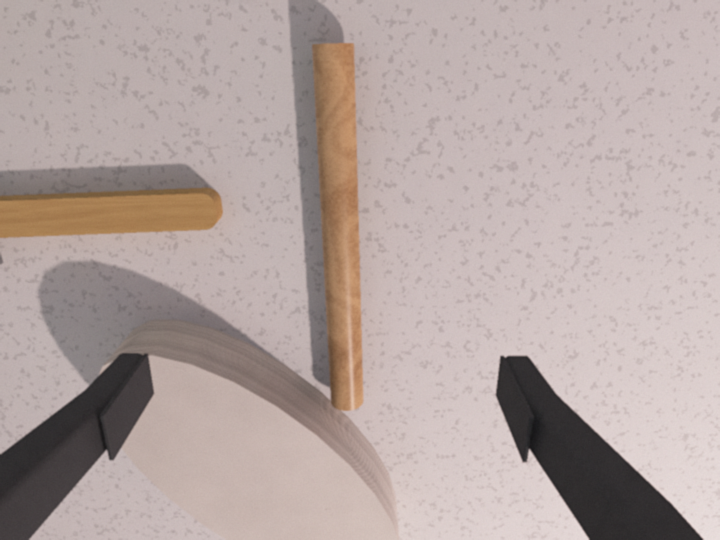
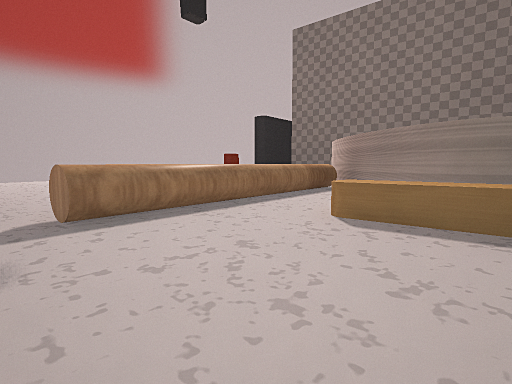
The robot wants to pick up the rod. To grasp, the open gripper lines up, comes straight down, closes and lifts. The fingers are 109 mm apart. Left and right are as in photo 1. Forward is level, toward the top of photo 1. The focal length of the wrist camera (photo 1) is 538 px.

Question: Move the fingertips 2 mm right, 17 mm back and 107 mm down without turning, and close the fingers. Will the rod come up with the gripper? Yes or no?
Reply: Yes
